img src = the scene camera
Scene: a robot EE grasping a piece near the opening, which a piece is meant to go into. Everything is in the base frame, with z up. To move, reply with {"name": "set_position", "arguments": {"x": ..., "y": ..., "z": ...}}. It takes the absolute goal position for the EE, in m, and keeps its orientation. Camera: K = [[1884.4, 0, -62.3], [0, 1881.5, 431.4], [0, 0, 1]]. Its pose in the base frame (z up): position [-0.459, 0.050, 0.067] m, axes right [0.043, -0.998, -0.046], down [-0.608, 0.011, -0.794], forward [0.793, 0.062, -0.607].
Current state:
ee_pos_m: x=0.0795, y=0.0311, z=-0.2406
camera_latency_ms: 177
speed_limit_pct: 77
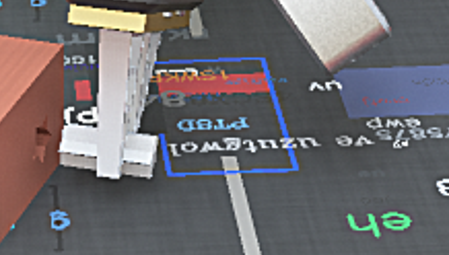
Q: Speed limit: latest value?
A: 77%
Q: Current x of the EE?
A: 0.0795
